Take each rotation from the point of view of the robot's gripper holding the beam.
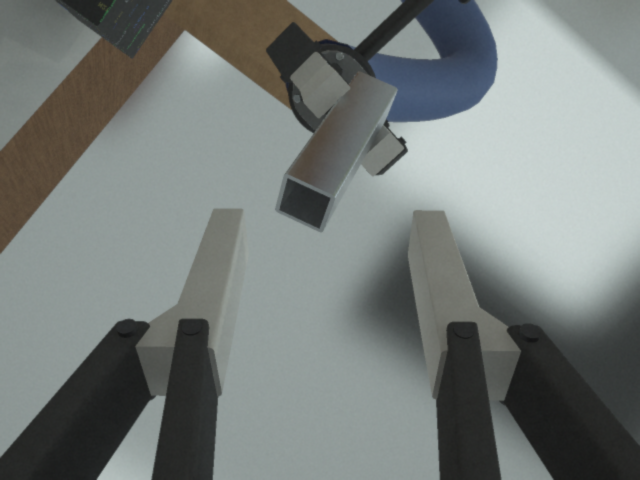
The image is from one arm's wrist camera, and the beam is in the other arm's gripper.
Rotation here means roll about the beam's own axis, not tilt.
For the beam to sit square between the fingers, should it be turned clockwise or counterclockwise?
counterclockwise

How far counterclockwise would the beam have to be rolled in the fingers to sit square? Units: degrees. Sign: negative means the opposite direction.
+28
